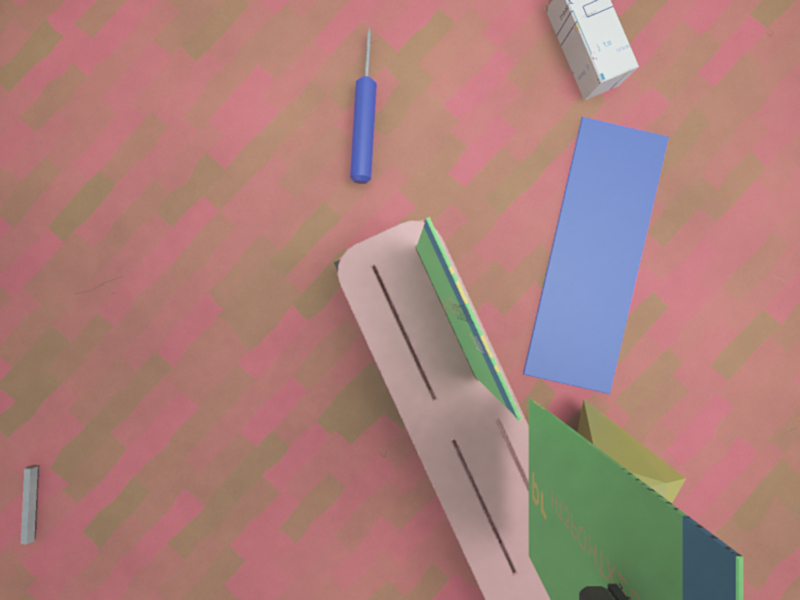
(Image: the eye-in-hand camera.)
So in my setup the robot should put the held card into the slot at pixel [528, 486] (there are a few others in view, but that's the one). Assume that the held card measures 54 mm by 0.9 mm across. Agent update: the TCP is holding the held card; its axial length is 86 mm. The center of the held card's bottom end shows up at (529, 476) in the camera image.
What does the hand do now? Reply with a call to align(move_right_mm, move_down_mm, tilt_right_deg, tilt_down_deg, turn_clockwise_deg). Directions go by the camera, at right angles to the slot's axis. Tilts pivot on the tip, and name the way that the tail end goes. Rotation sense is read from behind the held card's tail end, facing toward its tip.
align(3.1, 8.6, 0, 0, -25)
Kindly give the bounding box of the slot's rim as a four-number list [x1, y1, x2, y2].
[497, 421, 559, 551]
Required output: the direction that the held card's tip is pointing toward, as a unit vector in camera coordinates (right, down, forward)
[0.00, 0.00, 1.00]
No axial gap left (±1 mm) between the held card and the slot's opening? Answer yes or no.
No
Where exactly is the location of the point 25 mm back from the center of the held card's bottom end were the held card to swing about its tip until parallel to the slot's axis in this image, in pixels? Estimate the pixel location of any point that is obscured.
(558, 515)
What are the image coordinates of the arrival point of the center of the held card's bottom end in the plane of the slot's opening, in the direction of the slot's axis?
(519, 463)
